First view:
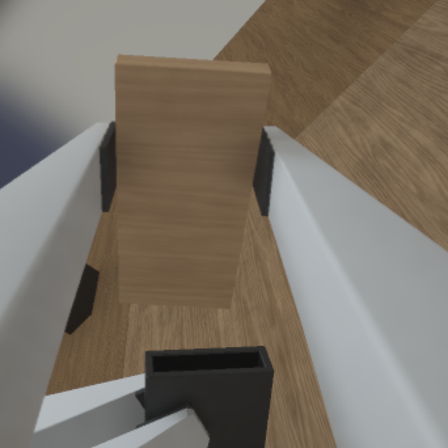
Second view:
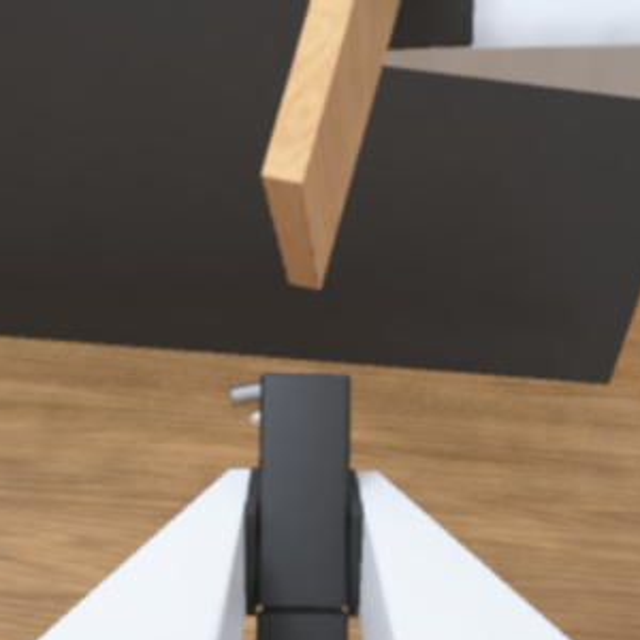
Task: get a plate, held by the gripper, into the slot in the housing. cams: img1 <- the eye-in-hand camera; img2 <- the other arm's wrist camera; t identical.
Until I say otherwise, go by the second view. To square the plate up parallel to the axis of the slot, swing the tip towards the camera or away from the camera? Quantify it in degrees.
0.4° away
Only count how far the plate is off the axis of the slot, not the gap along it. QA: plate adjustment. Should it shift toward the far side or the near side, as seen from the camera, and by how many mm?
Far side, 13 mm
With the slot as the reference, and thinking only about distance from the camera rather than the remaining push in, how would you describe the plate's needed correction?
Further from the camera
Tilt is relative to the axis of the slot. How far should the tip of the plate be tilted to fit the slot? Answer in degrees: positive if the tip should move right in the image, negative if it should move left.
+14.4°
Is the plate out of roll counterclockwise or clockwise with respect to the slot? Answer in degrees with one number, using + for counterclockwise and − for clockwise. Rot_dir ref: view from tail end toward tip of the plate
-6.1
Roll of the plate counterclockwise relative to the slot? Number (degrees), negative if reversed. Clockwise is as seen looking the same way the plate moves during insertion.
-6.1
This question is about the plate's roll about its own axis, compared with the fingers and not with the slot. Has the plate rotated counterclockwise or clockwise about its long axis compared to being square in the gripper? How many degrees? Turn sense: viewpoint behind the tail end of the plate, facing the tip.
0.3° clockwise
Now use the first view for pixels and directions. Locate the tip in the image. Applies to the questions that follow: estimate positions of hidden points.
(175, 299)
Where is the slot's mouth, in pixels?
(208, 360)
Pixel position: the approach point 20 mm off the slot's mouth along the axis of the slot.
(211, 316)
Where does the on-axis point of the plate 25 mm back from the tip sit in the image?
(178, 248)
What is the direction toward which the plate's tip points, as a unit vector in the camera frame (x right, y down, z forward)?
[-0.05, 0.80, 0.59]
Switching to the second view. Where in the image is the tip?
(294, 240)
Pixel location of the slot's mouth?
(303, 408)
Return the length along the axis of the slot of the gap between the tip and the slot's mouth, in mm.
26
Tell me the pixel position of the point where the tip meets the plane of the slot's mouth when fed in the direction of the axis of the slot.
(292, 390)
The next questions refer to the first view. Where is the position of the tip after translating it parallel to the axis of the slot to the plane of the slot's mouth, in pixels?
(173, 358)
